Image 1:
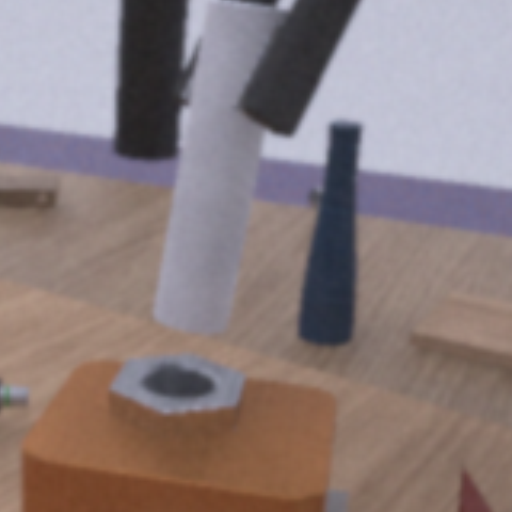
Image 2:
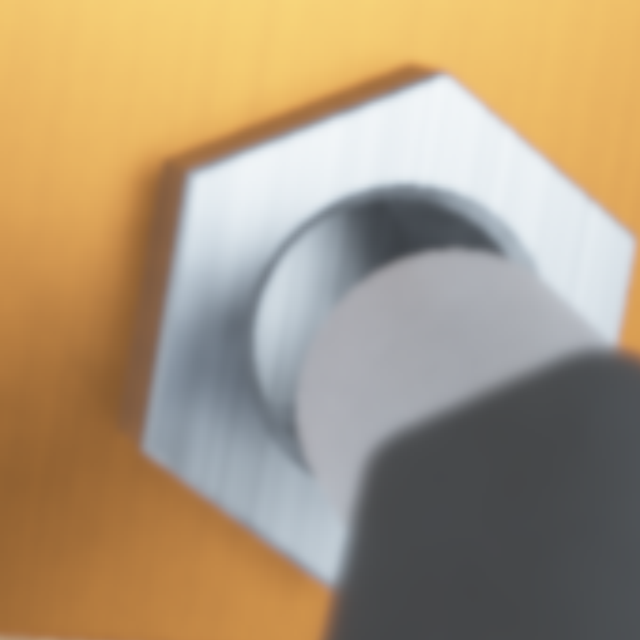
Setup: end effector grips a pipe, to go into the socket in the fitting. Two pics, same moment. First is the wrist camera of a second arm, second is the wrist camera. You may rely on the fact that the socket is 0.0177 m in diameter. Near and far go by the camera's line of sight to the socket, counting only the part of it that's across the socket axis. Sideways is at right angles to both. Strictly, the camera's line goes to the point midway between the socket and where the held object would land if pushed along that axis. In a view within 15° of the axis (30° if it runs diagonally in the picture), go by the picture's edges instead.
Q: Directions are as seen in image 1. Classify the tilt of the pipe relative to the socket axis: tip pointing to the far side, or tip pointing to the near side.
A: Near side
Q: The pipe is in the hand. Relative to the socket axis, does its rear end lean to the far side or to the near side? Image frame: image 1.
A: Far side
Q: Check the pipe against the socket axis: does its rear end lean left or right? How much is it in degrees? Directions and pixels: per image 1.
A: Right, 7°
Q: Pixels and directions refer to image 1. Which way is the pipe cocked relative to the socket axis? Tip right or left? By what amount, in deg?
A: Left, 7°
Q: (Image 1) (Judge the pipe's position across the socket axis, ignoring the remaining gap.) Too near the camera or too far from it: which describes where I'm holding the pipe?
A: Too far from it.
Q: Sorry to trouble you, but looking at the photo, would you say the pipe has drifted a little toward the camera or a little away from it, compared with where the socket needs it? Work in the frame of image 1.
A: away
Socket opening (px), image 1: [178, 380]
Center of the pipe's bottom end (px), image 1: [190, 320]
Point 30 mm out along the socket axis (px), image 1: [185, 259]
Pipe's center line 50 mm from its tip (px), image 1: [230, 104]
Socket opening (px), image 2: [401, 340]
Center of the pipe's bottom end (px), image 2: [450, 399]
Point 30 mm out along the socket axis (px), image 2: [580, 436]
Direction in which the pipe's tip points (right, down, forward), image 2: [-0.33, -0.22, 0.92]
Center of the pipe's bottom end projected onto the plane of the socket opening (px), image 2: [371, 354]
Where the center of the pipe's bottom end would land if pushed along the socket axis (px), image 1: [187, 379]
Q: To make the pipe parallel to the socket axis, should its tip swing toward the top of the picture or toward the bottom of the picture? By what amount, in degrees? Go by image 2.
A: Down, 8°
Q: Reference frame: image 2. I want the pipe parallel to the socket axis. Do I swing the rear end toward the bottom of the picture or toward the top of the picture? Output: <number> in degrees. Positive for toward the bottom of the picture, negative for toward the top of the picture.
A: -8
